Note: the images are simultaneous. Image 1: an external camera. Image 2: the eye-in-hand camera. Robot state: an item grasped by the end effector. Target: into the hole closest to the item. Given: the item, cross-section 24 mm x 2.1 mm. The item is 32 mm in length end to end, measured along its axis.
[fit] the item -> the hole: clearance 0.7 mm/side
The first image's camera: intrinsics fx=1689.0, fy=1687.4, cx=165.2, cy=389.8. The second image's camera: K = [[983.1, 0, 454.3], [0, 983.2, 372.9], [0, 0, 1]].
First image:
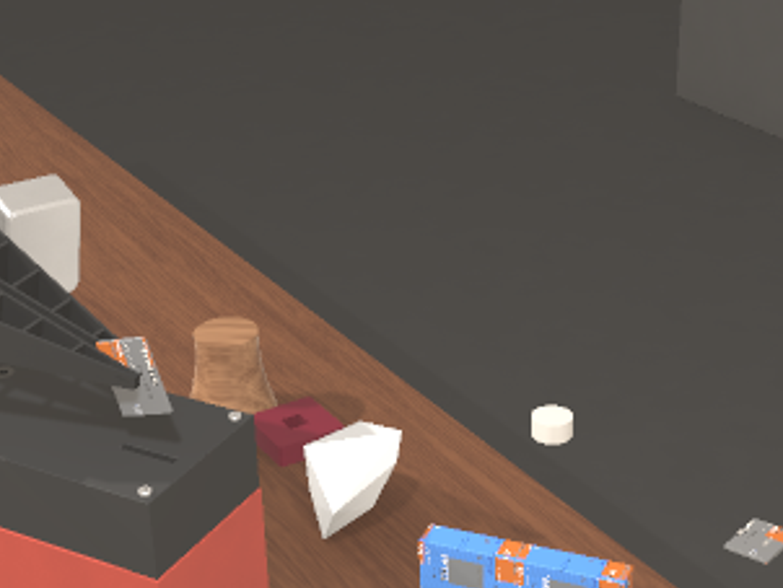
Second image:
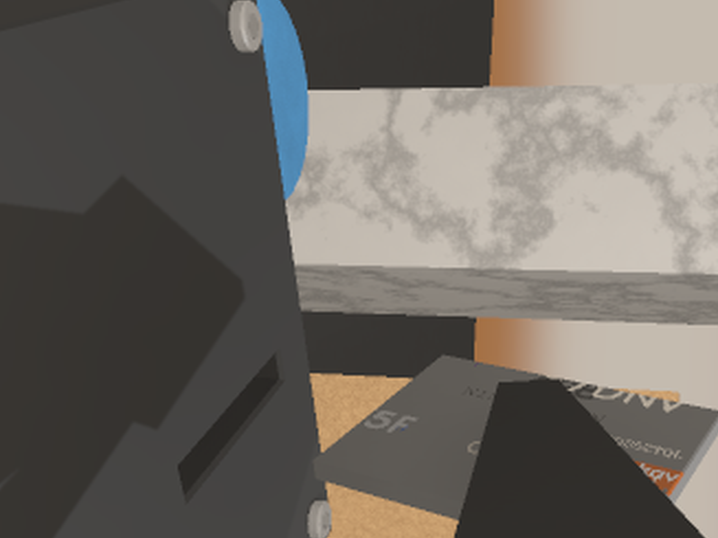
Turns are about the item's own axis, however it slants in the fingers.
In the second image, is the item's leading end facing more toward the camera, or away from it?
away
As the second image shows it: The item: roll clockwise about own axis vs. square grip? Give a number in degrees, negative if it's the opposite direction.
0.0
